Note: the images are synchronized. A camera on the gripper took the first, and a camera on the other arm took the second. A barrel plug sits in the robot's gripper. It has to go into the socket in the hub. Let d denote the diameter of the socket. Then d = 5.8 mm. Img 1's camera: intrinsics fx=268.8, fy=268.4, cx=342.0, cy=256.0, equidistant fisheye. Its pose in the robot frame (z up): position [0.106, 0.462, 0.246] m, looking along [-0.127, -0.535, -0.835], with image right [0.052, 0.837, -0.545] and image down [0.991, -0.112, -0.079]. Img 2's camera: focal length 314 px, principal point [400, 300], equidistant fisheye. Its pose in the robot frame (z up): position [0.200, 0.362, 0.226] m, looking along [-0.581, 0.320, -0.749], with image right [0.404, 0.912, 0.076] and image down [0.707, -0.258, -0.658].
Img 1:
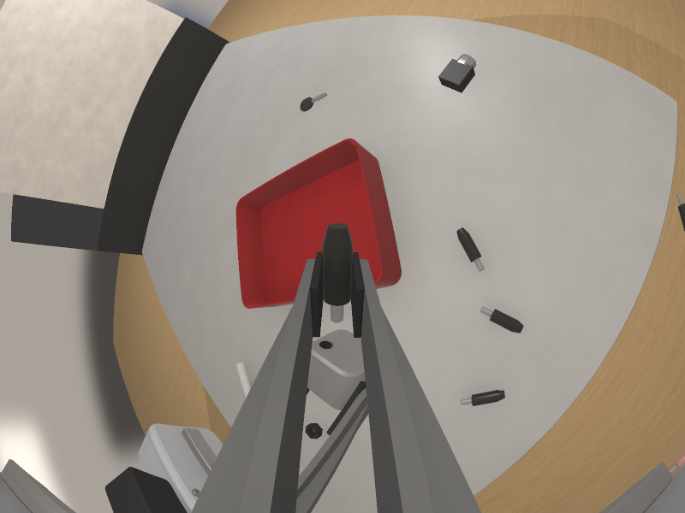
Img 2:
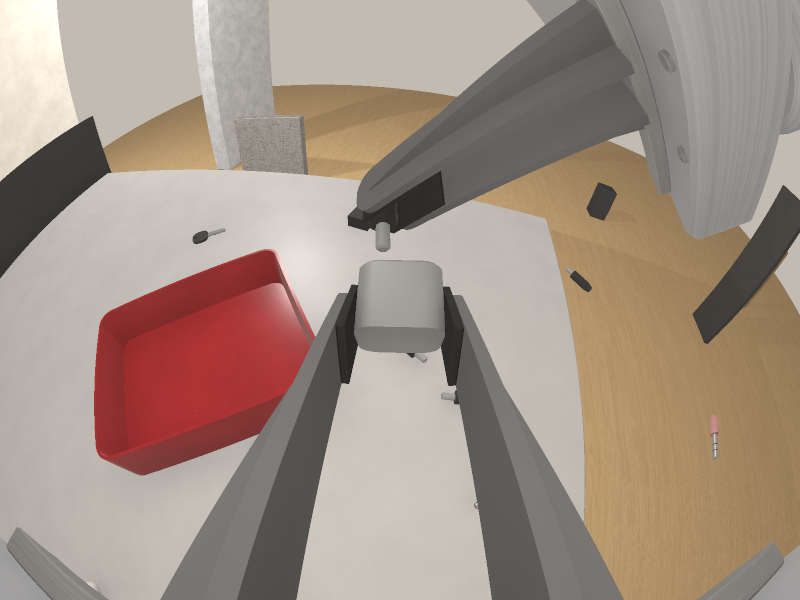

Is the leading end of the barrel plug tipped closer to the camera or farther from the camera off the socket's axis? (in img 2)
Farther
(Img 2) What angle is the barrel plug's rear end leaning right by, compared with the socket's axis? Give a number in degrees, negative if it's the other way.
-2.9
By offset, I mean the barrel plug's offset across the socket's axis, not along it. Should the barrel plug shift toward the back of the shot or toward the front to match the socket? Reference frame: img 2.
Toward the front
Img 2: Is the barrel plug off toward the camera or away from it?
away
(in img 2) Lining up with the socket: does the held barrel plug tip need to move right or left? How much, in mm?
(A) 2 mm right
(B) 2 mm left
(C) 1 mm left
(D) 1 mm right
C
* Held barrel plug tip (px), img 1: [336, 320]
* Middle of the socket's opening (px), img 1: [326, 344]
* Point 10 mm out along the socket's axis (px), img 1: [328, 326]
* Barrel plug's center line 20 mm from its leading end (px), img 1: [337, 278]
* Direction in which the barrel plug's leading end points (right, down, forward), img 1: [-0.02, 0.92, 0.39]
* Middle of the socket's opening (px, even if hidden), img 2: [378, 271]
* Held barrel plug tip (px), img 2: [382, 249]
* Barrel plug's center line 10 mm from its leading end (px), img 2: [382, 226]
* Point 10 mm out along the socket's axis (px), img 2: [380, 247]
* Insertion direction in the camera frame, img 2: [-0.02, 0.90, -0.44]
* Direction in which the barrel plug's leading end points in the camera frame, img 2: [0.02, 0.95, -0.31]
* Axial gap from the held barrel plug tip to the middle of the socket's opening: 12 mm
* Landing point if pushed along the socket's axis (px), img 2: [381, 277]
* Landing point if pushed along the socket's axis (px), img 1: [333, 342]
